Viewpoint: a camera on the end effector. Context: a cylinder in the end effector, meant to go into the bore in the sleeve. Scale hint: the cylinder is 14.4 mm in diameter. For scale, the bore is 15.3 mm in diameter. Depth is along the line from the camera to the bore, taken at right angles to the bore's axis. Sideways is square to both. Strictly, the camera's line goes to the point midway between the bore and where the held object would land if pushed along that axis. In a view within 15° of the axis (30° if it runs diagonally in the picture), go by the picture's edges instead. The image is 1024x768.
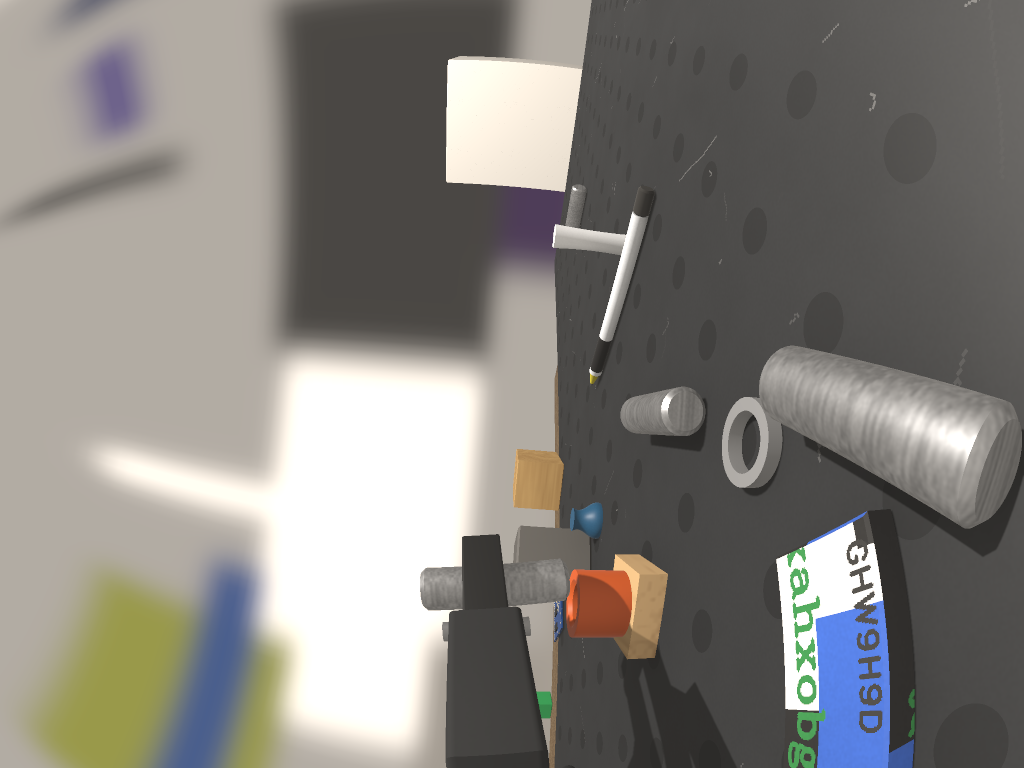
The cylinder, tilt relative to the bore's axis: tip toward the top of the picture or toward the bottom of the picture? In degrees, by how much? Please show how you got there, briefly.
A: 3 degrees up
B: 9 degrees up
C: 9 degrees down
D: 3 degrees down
Tip at (566, 579)
30 mm back along its center line: (475, 587)
If it were straight, that would be at (475, 573)
The difference has a component of 14.1 px toward the bottom of the picture
At about 2.98 px/mm, that's 14.1 / 2.98 = 4.7 mm
Its tail end leans asin(4.7 / 30) = 9° that way, so its tip points toward the top of the picture
=> B
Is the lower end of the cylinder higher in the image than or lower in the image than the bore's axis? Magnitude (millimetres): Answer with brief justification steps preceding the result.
Tip at (566, 579), bore at (572, 603)
Gap along the axis ≈ 5.2 mm
Pushed straight in, it lands at (582, 579)
Its miss has a component of 23.9 px toward the top of the picture
Scale that way ≈ 2.8 px/mm
Offset = 23.9 / 2.8 = 8.5 mm
=> Higher, 8.5 mm
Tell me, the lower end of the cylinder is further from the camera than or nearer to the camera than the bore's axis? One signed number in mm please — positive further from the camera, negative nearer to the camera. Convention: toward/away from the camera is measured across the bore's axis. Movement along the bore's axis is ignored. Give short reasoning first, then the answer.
Tip at (566, 579), bore at (572, 603)
Gap along the axis ≈ 5.2 mm
Pushed straight in, it lands at (582, 579)
Its miss has a component of 8.1 px nearer to the camera
Scale that way ≈ 0.56 px/mm
Offset = 8.1 / 0.56 = 14.5 mm
=> -14.5
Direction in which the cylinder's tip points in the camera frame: [0.99, -0.05, 0.09]
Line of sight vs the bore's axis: 79 degrees
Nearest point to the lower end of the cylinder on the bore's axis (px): (558, 602)
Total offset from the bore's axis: 16.7 mm
